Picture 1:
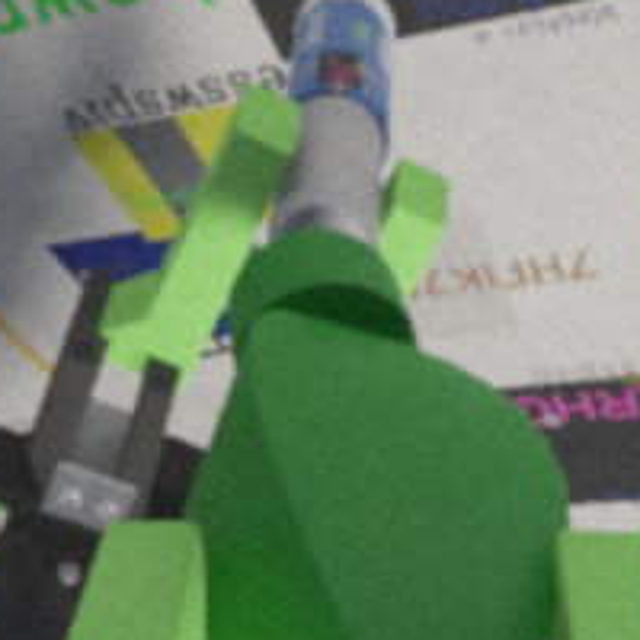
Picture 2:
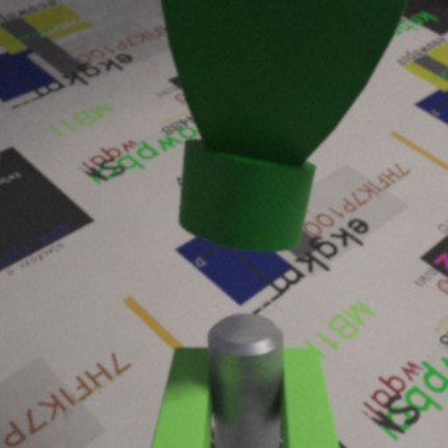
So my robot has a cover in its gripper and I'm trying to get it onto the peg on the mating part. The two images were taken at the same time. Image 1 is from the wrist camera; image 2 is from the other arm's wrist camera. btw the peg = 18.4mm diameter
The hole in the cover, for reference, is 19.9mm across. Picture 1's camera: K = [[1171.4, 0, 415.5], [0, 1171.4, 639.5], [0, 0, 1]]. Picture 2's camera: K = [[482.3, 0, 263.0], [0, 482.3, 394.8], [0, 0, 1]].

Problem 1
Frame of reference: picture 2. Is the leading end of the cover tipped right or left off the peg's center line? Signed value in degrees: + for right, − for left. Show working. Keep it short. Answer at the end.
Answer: Leading end at (239, 231)
30 mm back along its center line: (264, 63)
If it were straight, that would be at (235, 60)
The difference has a component of 29.4 px right
At about 5.64 px/mm, that's 29.4 / 5.64 = 5.2 mm
Its tail end leans asin(5.2 / 30) = 10° that way, so its leading end points left
Answer: -10

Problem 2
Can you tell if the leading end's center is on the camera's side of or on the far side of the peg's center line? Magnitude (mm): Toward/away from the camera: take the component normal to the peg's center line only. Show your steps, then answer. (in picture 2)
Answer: Picture 2: leading end at (239, 231), peg at (245, 327)
Picture 1: leading end at (314, 310), peg at (322, 247)
Let g be the gap along the axis, d the offset away from picture 2's camera, and s the offset to the right in picture 2
s ≈ -0.8 mm
In picture 2 it looks 20.3 mm out along the axis: 0.87 g + 0.5 d = 20.3
In picture 1 it looks 9.0 mm out along the axis: 0.47 g - 0.85 d + 0.26 s = 9.0
Solving: g = 22.4 mm, d = 1.6 mm
Answer: Far side, 1.6 mm

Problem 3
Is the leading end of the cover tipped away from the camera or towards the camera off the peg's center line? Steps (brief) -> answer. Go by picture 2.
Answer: If it were straight, the cover would be seen about 71° from end-on
It's seen about 75° from end-on
Its tail end leans 75 - 71 = 4° away from the camera, so its leading end points towards the camera
Answer: Towards

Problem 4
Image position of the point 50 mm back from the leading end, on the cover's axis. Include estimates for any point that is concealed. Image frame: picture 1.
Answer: (371, 530)

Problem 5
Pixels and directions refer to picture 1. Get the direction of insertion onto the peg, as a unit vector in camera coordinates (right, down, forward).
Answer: [0.00, -0.72, 0.69]

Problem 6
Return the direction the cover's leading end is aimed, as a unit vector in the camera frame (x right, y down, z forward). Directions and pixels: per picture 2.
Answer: [-0.18, 0.82, 0.54]

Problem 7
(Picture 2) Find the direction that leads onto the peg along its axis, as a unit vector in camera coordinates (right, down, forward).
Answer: [-0.01, 0.79, 0.62]

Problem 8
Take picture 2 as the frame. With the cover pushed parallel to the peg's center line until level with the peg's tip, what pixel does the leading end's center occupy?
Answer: (242, 324)

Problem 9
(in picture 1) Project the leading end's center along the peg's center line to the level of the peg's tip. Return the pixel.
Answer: (322, 237)
